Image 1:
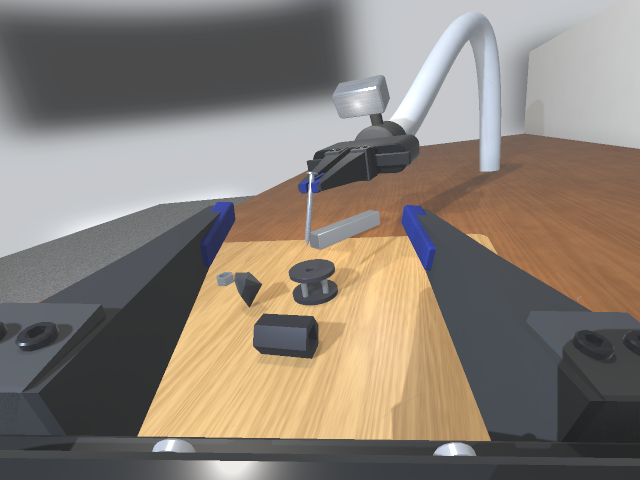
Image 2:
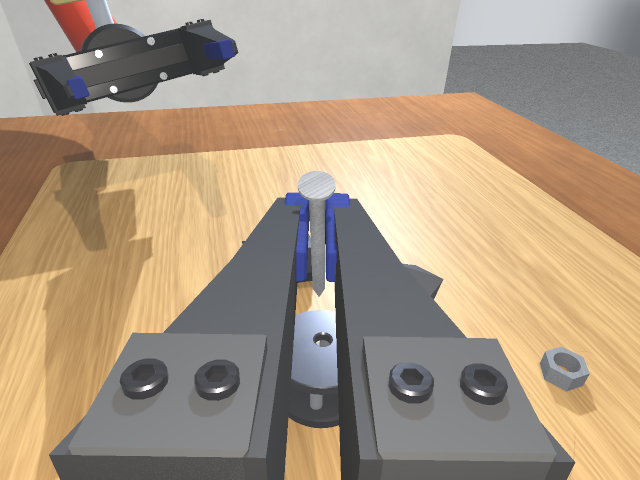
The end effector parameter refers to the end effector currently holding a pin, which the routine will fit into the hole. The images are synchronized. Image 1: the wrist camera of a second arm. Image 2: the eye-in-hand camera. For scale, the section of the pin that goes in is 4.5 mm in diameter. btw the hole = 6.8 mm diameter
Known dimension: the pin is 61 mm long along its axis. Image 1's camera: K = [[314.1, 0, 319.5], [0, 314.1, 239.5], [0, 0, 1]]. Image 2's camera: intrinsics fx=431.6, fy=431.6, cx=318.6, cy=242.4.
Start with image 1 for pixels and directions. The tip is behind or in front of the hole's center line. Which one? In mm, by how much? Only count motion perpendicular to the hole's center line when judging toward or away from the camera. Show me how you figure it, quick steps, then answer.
Image 1: tip at (307, 245), hole at (309, 269)
Image 2: tip at (319, 296), hole at (322, 339)
Let g be the gap along the axis, d the offset away from image 1's camera, and s the offset to the right in image 1
s ≈ 1.3 mm
In image 1 it looks 19.9 mm out along the axis: 0.92 g + 0.4 d = 19.9
In image 2 it looks 15.8 mm out along the axis: 0.68 g - 0.57 d - 0.45 s = 15.8
Solving: g = 22.5 mm, d = -1.9 mm
=> In front, 1.9 mm

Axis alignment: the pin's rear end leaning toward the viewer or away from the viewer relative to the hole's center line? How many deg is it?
Away, 15°

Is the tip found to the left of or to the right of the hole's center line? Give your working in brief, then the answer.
Tip at (307, 245), hole at (309, 269)
Gap along the axis ≈ 22.6 mm
Pushed straight in, it lands at (311, 270)
Its miss has a component of 1.5 px to the right
Scale that way ≈ 1.15 px/mm
Offset = 1.5 / 1.15 = 1.3 mm
=> Right

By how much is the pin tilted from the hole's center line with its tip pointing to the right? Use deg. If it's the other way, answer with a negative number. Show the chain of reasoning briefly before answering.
Tip at (307, 245)
50 mm back along its center line: (311, 186)
If it were straight, that would be at (297, 187)
The difference has a component of 14.1 px to the right
At about 1.23 px/mm, that's 14.1 / 1.23 = 11.5 mm
Its rear end leans asin(11.5 / 50) = 13° that way, so its tip points to the left
=> -13

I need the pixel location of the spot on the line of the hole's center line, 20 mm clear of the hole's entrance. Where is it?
(305, 248)

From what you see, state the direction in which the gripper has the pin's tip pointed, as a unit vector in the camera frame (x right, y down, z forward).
[-0.07, 1.00, 0.04]

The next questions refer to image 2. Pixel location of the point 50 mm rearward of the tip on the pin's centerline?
(317, 211)

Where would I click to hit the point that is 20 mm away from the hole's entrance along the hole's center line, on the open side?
(324, 302)

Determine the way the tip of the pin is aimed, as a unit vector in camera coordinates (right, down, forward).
[0.01, 0.58, 0.81]

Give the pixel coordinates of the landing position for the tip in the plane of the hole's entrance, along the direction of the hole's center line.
(317, 338)

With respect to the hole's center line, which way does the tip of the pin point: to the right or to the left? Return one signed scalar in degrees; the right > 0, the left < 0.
1

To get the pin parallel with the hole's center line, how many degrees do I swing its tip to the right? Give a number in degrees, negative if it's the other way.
-1
